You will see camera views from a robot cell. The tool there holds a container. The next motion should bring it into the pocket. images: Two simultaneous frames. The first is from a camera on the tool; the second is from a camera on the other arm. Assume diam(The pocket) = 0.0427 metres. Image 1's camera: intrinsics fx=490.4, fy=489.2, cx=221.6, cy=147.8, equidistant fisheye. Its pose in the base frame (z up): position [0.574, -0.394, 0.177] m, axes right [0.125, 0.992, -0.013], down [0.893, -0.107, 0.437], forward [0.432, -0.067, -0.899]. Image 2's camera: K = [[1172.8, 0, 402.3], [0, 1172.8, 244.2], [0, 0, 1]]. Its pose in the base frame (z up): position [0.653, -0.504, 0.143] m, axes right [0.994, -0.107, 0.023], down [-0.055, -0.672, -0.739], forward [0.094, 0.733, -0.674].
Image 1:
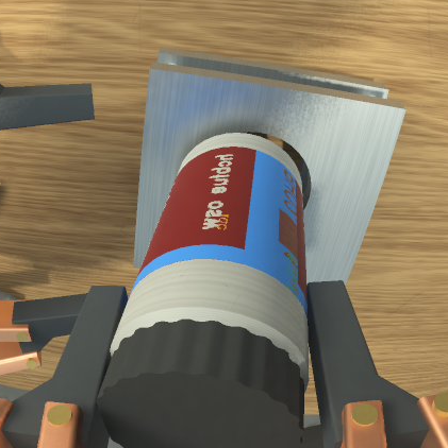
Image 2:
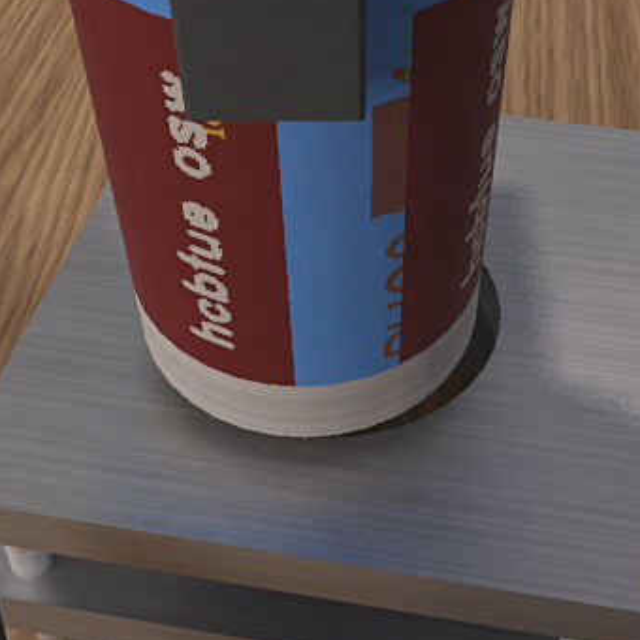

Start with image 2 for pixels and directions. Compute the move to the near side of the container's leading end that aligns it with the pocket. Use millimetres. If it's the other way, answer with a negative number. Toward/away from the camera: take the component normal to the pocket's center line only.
-2.9
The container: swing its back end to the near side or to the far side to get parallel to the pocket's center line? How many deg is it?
far side, 6 degrees
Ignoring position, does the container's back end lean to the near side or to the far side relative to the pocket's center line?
near side
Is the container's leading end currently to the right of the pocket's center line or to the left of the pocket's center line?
left
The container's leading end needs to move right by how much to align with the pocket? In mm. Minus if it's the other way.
3.1
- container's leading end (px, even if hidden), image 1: (239, 187)
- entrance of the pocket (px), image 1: (248, 189)
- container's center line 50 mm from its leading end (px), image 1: (222, 290)
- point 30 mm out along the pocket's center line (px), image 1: (252, 242)
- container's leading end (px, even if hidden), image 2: (311, 305)
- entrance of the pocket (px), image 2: (335, 305)
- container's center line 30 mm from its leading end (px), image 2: (302, 127)
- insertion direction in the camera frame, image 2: [-0.02, 0.74, 0.67]
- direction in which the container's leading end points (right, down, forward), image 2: [-0.03, 0.67, 0.74]
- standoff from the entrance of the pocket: 3.2 mm
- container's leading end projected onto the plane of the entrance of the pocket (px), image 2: (311, 322)
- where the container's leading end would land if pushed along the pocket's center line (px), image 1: (239, 182)
